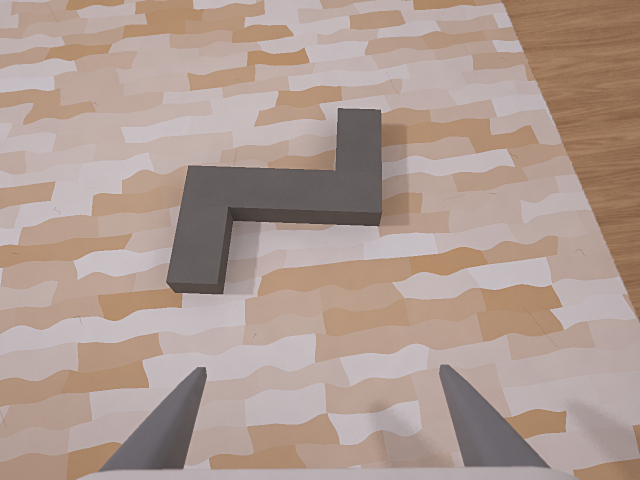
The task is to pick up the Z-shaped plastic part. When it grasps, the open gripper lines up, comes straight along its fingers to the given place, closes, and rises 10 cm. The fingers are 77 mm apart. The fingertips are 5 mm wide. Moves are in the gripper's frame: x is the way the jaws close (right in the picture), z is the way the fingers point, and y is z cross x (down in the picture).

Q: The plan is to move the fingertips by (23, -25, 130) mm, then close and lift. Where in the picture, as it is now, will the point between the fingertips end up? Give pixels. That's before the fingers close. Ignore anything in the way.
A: (362, 178)

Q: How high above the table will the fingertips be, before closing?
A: -6 mm

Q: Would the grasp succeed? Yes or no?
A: No
